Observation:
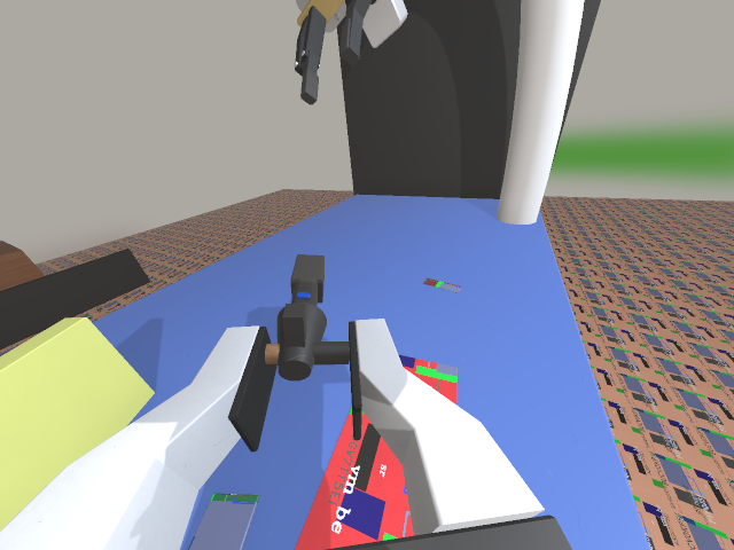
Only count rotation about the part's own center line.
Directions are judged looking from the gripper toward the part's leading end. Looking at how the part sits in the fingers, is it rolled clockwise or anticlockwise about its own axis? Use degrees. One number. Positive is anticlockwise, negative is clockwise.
-5.1
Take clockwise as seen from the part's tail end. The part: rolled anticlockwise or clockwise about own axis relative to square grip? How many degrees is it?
Clockwise, 5.1°
